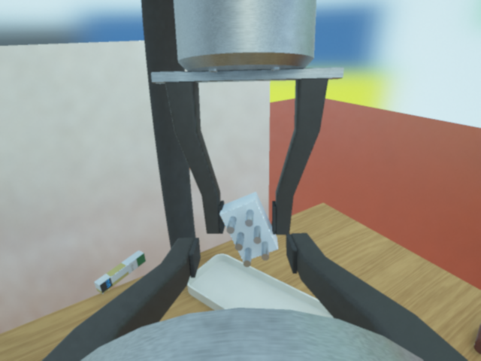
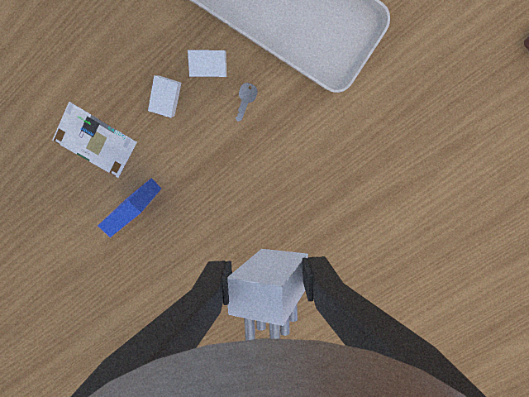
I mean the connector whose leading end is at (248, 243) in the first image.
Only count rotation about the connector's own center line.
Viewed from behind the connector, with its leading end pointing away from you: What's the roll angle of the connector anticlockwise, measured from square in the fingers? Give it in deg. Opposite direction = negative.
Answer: -23

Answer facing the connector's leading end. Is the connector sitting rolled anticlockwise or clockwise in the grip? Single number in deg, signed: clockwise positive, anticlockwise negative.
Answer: -23
